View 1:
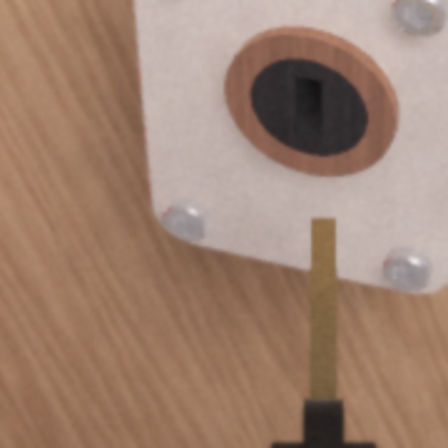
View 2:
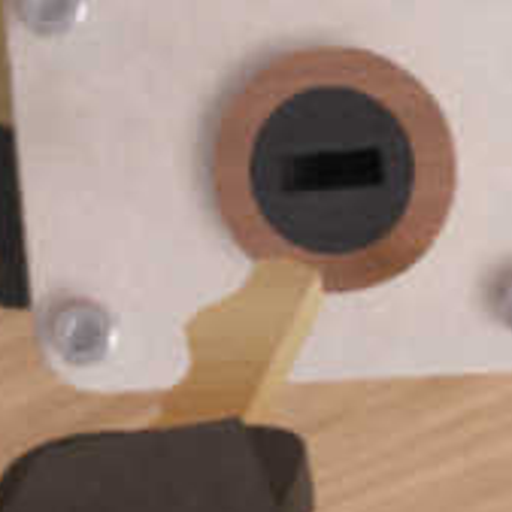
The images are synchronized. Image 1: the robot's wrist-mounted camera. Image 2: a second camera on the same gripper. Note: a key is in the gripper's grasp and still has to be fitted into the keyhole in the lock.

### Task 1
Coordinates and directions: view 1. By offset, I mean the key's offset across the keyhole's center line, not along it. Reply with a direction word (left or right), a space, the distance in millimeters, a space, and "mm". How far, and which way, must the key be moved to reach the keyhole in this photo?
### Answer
left 7.1 mm

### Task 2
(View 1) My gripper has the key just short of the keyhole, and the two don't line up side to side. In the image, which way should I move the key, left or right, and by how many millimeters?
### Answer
Left, 7.1 mm

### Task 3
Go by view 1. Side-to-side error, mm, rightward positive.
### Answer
7.1 mm

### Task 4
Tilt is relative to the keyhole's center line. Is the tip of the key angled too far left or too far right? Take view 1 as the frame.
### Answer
Too far left
